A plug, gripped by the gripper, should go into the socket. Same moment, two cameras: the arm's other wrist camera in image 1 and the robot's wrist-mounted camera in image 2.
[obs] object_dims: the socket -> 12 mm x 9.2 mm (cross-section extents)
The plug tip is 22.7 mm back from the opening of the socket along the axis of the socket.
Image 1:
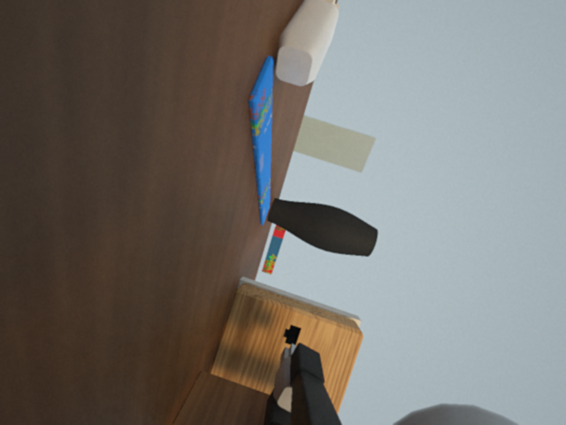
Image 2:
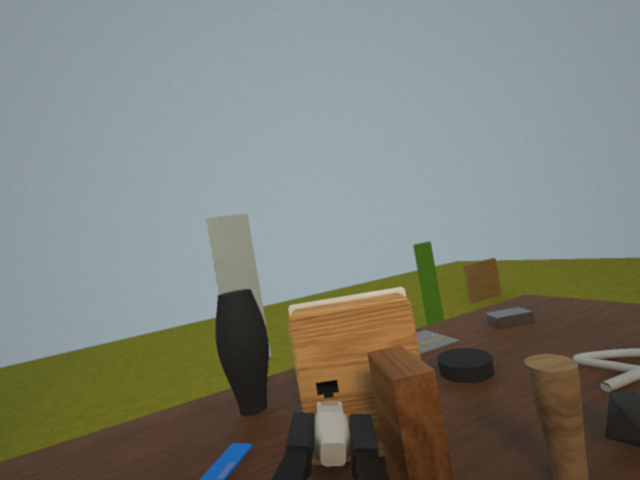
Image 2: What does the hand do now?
Swing the plug's tail end 3.3° left, pivoting on its tip. Twist it 10.0° counterclockwise, as seen from its tail end. Move the plug 0.1 cm left. Then slide it straight in.
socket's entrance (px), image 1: x=293, y=335
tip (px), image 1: x=292, y=355
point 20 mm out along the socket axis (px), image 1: x=292, y=350
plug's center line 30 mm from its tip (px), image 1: x=290, y=392
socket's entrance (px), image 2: x=327, y=387
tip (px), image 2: x=329, y=408
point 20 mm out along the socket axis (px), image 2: x=326, y=405
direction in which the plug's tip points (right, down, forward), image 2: [-0.02, 0.02, 1.00]
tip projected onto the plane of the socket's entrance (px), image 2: x=329, y=387
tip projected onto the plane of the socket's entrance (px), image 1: x=292, y=337
